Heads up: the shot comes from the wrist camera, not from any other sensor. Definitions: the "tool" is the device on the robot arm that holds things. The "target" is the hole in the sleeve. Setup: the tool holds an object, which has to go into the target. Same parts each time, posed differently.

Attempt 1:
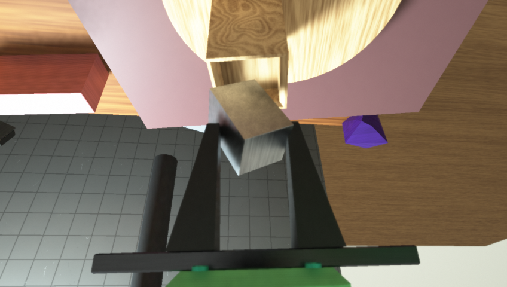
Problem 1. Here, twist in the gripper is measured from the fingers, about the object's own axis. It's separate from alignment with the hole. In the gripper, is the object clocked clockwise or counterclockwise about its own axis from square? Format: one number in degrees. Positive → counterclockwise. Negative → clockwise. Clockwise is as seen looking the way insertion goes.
-10
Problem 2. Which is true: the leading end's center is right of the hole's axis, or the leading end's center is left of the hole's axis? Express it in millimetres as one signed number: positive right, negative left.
-9

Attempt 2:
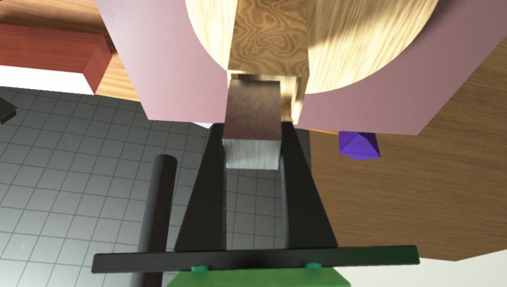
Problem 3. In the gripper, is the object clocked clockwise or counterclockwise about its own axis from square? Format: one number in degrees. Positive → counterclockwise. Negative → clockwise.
0
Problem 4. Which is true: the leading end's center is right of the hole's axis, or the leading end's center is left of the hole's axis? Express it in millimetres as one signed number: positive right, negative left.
-5

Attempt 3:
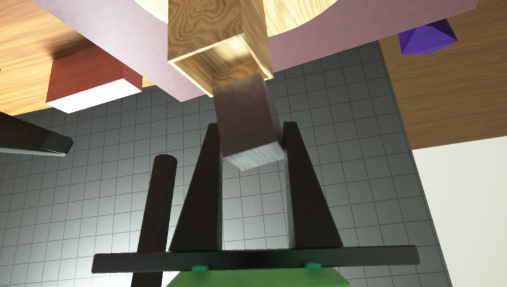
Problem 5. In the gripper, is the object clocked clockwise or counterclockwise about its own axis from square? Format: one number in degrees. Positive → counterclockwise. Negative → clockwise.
+18
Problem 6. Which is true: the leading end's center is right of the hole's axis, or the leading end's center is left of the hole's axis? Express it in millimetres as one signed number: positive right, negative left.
+8

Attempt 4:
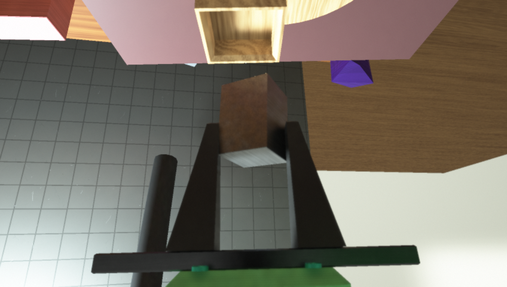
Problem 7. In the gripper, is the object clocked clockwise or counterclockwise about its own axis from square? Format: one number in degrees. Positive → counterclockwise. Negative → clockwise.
+28
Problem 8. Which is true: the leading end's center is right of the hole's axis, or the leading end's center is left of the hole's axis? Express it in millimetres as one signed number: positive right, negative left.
+5

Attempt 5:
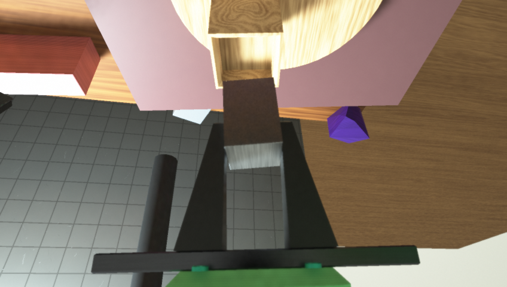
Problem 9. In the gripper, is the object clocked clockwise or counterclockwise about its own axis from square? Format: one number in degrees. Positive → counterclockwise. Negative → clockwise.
+2
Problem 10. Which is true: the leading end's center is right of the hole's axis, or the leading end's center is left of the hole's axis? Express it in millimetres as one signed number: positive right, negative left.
+1

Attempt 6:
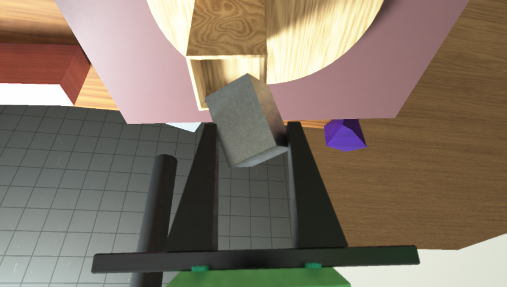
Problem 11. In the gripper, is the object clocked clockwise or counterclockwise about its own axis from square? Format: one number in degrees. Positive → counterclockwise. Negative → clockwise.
+27
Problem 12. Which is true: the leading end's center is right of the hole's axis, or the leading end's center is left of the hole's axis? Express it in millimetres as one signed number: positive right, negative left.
+4

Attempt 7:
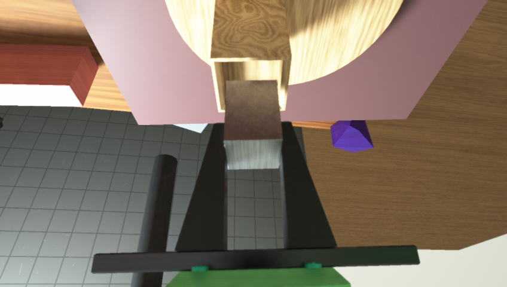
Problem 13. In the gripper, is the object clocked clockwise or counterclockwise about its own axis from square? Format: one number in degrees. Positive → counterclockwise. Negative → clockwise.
0
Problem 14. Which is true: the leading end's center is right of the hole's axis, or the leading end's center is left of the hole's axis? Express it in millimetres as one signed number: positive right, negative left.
0

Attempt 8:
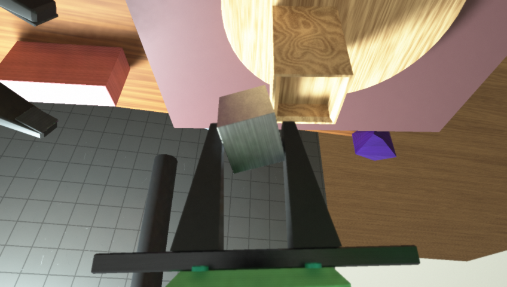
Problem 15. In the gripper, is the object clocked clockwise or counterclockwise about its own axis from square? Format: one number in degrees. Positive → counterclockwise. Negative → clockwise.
+13
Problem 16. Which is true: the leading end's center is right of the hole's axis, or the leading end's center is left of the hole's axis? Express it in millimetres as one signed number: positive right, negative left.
-27
